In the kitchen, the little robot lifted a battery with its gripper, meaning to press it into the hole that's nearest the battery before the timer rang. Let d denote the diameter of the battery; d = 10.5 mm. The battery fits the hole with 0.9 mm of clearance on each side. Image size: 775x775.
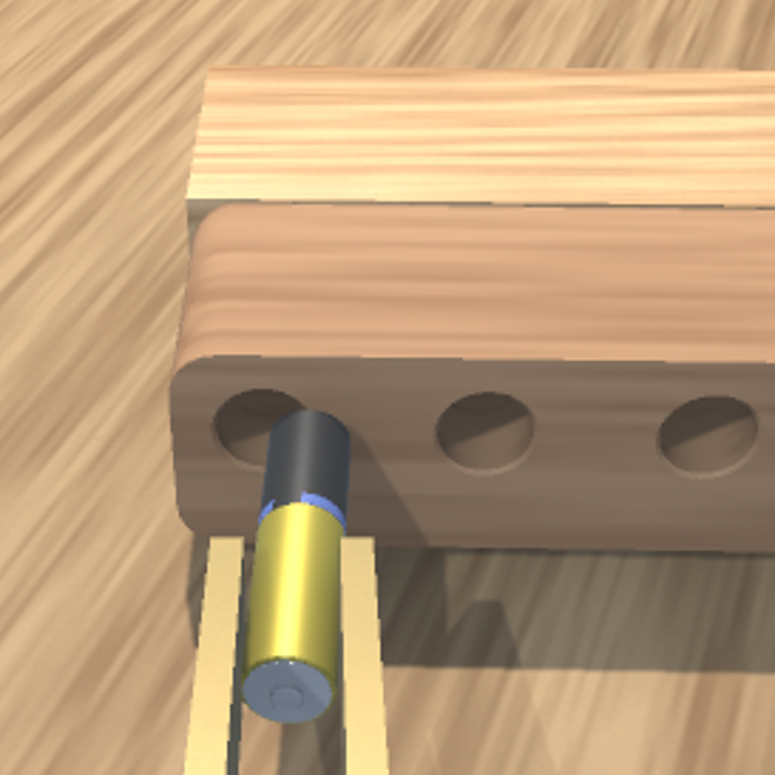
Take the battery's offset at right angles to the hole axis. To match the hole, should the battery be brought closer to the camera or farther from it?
Farther
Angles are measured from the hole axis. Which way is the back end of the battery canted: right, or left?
It's canted left.
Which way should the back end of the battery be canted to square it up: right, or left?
It should be canted right.
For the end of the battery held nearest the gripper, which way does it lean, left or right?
left
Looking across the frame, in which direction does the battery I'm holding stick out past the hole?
To the right.
